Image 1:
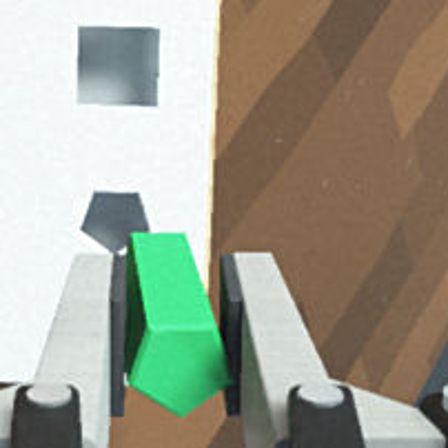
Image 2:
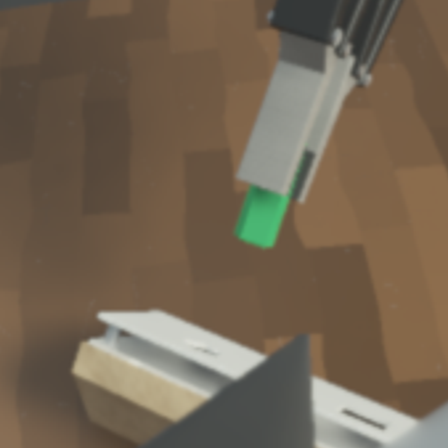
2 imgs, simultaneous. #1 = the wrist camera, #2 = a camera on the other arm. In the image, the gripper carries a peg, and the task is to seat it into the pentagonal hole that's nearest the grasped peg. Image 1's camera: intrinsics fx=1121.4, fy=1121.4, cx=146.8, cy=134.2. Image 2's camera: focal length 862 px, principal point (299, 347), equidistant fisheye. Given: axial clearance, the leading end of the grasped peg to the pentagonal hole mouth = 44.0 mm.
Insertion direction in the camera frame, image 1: [0.00, -0.23, 0.97]
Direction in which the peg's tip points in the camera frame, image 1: [-0.07, -0.24, 0.97]
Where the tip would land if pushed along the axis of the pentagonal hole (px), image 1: (156, 193)
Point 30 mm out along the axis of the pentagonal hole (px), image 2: (231, 272)
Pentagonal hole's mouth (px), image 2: (204, 348)
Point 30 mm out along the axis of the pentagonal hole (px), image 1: (109, 272)
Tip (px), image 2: (252, 241)
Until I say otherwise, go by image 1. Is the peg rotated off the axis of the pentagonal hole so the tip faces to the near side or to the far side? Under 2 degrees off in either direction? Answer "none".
none
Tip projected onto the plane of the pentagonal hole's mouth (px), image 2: (210, 356)
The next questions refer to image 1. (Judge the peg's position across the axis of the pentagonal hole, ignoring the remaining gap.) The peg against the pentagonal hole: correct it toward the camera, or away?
away
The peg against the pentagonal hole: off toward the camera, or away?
toward the camera
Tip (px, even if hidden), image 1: (158, 266)
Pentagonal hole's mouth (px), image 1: (114, 222)
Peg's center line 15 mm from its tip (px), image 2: (265, 202)
